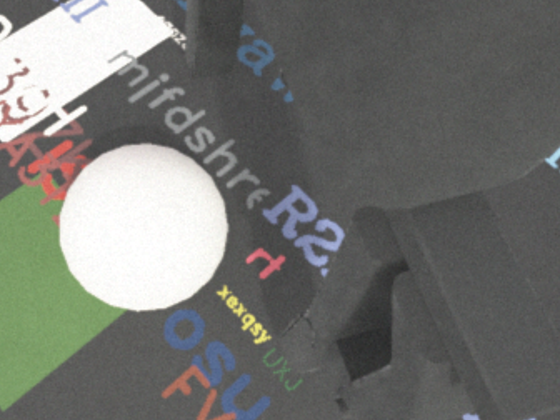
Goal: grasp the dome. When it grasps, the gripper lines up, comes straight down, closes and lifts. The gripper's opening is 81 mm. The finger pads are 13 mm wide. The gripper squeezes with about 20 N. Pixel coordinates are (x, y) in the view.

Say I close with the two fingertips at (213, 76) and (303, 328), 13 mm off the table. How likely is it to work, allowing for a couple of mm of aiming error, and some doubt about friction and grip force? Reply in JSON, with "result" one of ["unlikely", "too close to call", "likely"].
{"result": "unlikely"}
